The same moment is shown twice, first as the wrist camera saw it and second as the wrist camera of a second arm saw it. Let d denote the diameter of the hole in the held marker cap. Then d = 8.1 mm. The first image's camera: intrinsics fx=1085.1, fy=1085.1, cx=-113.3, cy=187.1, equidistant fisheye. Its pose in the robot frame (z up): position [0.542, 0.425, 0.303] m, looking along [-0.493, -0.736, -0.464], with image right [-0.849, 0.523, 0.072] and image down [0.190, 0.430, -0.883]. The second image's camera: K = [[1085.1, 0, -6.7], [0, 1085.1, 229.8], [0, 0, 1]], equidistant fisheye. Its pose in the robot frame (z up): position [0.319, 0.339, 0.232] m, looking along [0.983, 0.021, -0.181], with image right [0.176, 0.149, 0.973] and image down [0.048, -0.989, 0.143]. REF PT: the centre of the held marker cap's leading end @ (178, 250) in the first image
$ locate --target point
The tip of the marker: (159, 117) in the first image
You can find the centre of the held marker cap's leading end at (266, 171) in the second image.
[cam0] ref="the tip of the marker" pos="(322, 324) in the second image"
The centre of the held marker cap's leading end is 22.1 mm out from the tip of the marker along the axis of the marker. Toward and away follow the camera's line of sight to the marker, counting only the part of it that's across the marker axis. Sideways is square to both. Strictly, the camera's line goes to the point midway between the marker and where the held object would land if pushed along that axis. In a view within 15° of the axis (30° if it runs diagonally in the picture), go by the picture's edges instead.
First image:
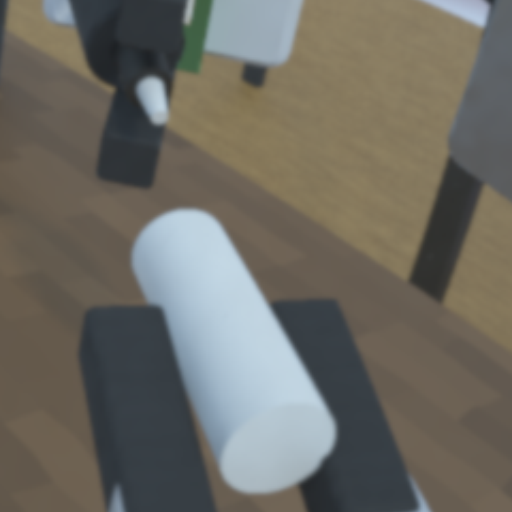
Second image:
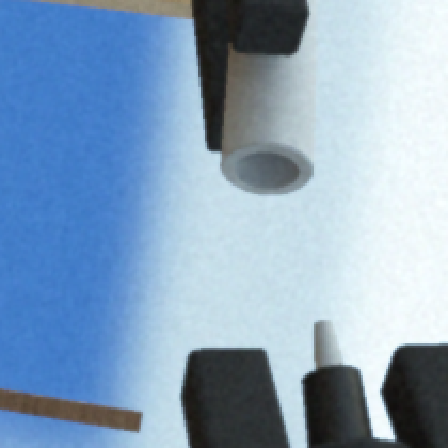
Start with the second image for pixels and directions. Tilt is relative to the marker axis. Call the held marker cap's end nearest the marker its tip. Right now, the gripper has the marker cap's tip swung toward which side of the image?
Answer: Left
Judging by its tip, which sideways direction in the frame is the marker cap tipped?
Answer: Left
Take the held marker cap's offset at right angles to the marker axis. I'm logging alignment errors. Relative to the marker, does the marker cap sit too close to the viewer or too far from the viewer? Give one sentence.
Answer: It sits too far from the viewer.
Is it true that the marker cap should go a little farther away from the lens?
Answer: No
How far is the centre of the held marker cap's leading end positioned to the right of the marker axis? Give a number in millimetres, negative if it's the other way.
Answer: -4
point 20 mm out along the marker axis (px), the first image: (193, 218)
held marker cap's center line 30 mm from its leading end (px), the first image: (263, 417)
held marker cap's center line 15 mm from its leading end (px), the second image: (271, 76)
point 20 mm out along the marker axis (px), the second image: (297, 177)
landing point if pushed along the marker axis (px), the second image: (292, 332)
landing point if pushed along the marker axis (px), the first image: (143, 136)
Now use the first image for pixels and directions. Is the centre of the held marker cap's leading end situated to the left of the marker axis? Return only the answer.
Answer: yes
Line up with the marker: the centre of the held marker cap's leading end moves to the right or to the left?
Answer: right
